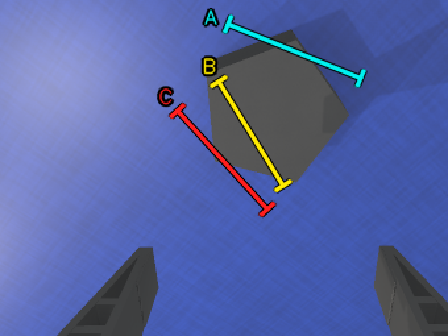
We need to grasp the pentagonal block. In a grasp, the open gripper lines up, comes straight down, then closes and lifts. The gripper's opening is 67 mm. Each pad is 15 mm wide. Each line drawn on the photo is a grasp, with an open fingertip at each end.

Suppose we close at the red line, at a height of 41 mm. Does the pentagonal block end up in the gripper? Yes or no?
No
